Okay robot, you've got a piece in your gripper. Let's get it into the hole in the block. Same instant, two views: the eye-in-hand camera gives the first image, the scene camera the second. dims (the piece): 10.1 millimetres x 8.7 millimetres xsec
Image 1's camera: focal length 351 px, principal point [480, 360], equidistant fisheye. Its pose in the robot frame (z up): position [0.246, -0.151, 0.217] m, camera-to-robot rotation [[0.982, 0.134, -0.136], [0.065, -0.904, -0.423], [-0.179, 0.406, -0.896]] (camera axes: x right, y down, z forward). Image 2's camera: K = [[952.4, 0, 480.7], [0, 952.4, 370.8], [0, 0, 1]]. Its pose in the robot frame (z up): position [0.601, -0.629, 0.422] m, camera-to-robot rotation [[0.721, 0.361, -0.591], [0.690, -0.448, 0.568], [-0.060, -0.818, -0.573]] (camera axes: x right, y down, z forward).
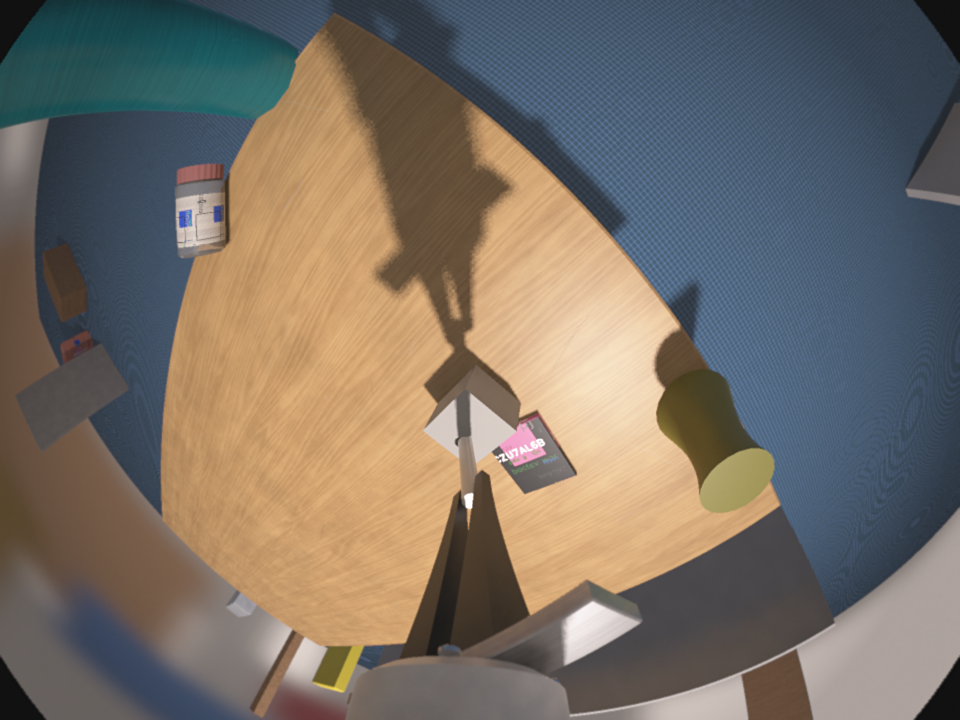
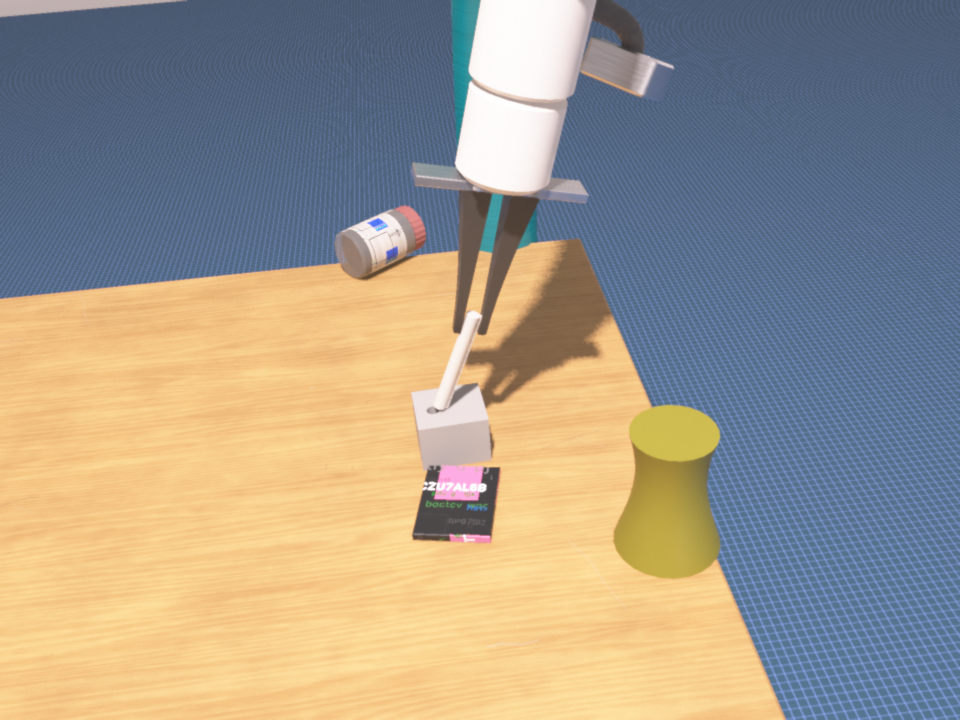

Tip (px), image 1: [464, 442]
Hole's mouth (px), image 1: [460, 442]
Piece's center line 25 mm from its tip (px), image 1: [466, 458]
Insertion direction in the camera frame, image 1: [0.18, -0.41, 0.90]
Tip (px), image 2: [439, 406]
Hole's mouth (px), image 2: [433, 410]
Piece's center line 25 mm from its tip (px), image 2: [450, 376]
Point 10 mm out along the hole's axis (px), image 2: [431, 398]
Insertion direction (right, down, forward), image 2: [0.06, 0.82, 0.57]
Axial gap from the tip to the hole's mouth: 3.2 mm
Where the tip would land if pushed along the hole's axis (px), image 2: [439, 409]
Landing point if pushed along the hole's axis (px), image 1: [465, 439]
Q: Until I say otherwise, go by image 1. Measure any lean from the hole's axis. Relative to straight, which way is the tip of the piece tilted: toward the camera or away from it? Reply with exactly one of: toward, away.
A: away
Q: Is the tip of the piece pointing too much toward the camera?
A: No
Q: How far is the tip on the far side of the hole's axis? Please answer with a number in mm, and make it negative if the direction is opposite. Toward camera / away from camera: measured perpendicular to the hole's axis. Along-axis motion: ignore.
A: -3.8
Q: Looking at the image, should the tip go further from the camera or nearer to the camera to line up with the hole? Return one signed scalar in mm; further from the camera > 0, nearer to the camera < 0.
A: 3.8
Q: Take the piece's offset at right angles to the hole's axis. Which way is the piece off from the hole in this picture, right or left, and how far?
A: Right, 2.4 mm
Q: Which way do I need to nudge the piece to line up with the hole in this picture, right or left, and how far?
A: Left, 2.4 mm
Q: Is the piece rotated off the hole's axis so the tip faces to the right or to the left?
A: Left
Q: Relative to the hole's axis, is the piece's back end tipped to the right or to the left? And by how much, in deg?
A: 9 degrees right
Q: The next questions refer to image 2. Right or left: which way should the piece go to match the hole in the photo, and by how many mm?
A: Left, 4.5 mm
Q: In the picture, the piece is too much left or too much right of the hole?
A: Too much right
